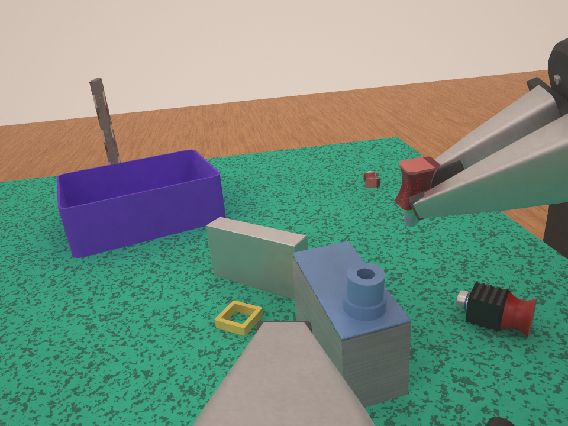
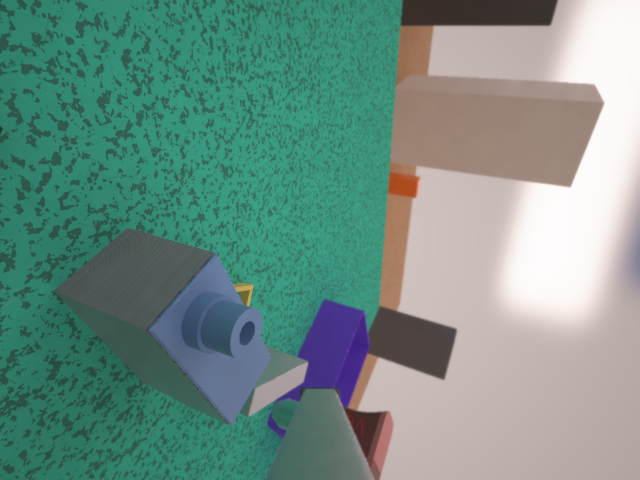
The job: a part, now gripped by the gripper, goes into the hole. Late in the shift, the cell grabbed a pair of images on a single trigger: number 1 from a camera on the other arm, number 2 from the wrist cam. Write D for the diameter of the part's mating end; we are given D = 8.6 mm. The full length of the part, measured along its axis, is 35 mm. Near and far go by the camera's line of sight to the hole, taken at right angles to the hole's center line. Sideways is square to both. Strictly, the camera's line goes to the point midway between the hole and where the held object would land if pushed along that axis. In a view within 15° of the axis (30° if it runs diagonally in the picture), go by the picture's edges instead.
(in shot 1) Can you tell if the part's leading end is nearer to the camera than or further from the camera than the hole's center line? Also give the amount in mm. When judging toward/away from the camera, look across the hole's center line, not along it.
further, 9.1 mm

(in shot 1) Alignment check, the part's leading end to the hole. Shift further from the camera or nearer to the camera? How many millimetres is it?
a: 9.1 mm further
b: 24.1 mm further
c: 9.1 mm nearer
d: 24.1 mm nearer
c

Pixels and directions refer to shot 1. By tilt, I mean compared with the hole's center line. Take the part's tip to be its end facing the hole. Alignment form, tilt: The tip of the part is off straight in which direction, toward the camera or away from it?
The tip is off straight by 5° away from the camera.

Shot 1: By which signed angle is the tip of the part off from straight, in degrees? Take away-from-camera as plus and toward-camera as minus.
+5°

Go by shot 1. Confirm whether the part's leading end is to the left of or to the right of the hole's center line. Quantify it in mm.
right, 21.4 mm

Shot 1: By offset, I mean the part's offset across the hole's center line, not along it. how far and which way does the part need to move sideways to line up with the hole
21.4 mm left

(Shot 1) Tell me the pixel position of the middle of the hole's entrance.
(365,273)

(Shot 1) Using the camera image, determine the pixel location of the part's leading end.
(410,223)

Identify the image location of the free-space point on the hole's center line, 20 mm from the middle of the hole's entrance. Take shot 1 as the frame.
(367,243)

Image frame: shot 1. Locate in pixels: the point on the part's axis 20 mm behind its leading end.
(415,191)

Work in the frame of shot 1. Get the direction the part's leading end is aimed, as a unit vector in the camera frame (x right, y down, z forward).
[0.04, 0.82, 0.57]

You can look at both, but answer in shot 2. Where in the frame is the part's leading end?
(276,410)

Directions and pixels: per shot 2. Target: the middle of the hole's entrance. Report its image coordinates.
(247,333)

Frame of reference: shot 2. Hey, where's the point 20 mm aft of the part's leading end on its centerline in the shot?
(332,430)

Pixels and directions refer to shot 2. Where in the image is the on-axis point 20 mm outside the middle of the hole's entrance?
(290,347)

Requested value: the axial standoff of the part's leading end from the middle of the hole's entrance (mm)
28.5 mm

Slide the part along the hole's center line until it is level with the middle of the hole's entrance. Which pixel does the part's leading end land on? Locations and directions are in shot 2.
(209,381)

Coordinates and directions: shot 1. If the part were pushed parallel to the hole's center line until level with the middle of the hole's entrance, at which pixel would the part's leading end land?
(406,267)

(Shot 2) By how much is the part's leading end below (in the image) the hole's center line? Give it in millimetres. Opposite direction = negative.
+20.5
